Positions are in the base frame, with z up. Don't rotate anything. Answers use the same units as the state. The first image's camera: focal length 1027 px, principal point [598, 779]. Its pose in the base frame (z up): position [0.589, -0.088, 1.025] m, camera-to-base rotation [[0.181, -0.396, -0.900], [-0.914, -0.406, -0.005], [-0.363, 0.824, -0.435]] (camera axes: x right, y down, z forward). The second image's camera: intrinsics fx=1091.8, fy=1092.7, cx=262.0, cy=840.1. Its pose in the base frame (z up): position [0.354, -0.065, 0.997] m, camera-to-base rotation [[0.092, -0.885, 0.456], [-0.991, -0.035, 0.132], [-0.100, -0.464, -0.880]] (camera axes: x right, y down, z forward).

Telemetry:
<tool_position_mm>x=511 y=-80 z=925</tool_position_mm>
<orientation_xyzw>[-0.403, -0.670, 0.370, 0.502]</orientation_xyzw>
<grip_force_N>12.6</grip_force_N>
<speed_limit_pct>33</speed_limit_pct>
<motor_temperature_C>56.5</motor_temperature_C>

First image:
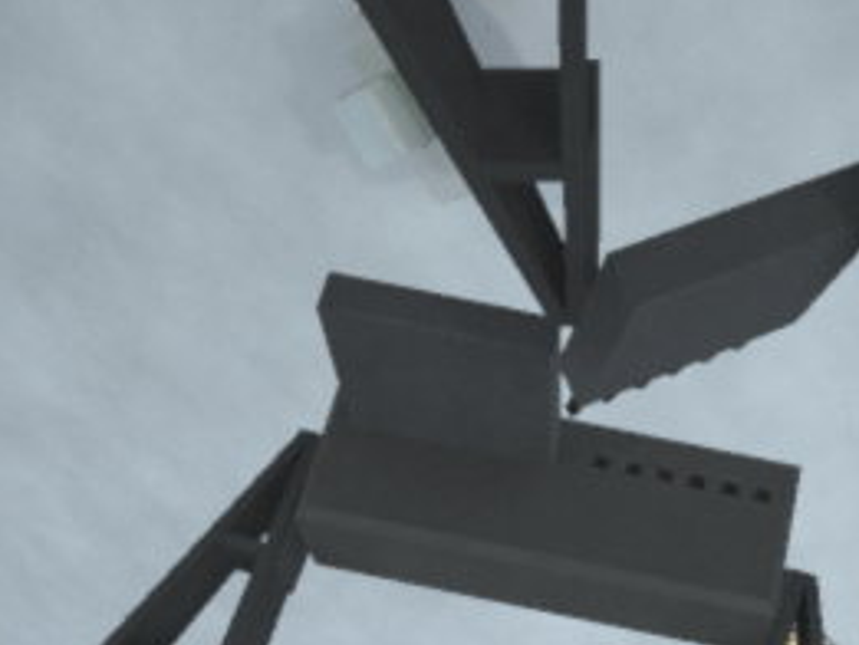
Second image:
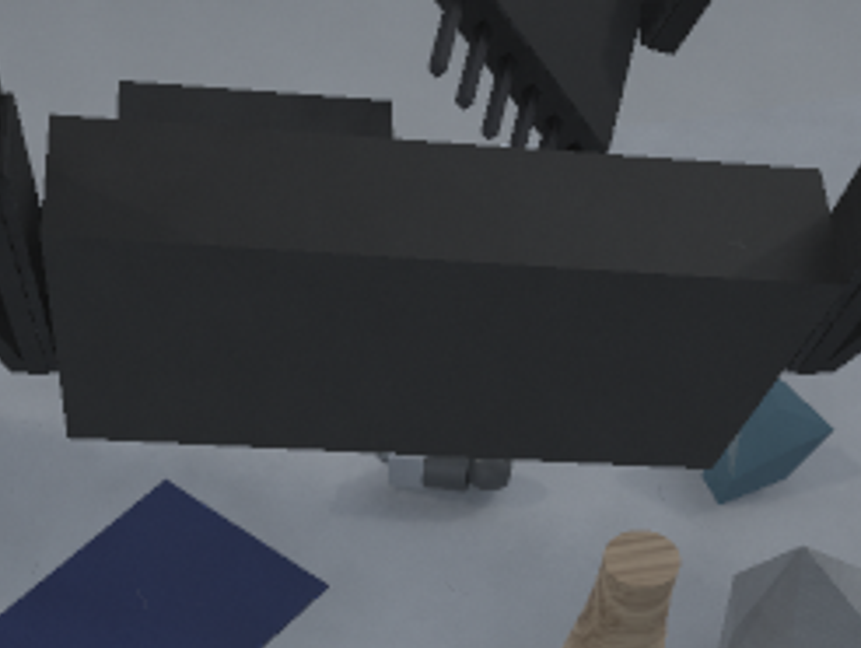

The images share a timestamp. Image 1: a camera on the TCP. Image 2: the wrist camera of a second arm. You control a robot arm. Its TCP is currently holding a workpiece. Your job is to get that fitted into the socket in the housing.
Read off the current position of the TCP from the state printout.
x=511 y=-80 z=925
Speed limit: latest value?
33%
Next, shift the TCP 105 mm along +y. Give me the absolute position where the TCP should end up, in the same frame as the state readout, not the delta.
x=511 y=25 z=925
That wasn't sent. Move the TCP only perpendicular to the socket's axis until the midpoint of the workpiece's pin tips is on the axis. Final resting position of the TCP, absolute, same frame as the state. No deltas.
x=512 y=-86 z=923
